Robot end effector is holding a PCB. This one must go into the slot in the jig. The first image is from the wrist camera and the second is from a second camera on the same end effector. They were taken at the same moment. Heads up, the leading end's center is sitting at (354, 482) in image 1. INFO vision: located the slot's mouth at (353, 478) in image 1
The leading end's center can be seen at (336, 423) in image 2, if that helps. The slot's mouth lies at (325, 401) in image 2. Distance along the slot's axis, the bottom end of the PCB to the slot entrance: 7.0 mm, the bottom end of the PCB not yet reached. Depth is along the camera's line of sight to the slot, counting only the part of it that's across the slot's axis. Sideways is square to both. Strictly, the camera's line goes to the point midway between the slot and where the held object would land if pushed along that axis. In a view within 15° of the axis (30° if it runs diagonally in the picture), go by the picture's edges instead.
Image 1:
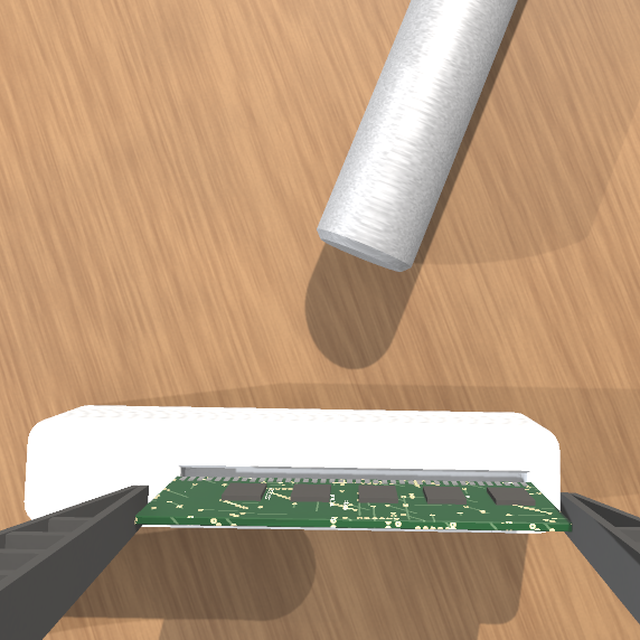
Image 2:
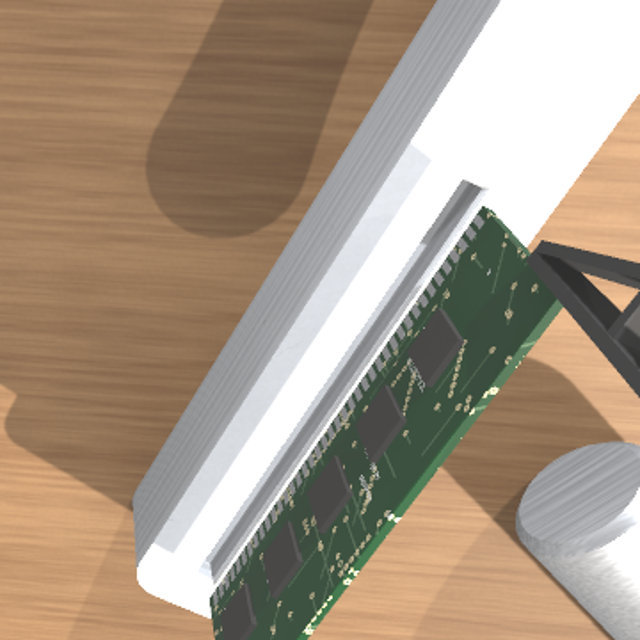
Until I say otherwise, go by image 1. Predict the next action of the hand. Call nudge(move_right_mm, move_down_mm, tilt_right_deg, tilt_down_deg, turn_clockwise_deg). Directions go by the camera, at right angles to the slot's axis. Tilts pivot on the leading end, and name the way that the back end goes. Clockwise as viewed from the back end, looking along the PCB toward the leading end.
nudge(-0.1, 0.6, 0, 0, 0)
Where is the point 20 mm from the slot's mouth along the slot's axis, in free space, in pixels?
(353, 499)
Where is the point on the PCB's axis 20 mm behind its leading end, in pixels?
(354, 505)
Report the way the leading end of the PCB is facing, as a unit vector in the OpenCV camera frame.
[-0.01, 0.10, 1.00]
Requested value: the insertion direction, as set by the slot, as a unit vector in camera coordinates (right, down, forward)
[-0.01, 0.10, 1.00]
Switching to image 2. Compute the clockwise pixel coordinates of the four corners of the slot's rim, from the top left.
(463, 181), (483, 190), (213, 581), (196, 574)
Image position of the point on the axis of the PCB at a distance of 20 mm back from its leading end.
(360, 489)
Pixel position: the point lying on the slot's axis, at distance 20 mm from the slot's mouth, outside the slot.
(348, 462)
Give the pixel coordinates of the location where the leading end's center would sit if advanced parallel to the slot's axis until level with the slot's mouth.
(328, 403)
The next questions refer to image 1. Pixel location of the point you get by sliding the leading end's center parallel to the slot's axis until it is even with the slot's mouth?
(354, 475)
